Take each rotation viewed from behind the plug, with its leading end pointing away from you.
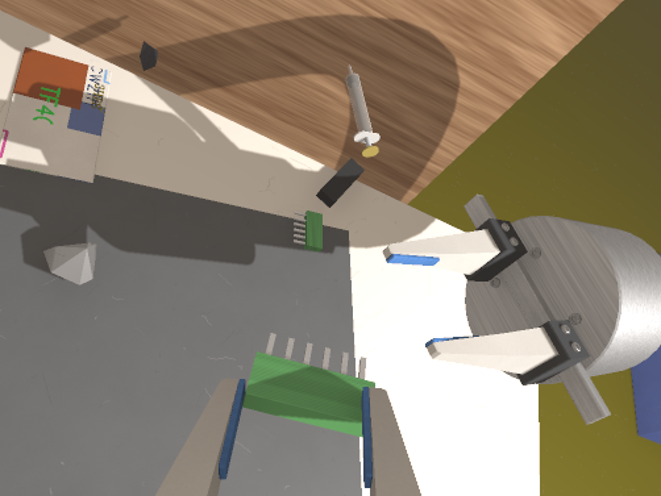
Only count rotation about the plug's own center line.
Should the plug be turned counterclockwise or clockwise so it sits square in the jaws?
counterclockwise
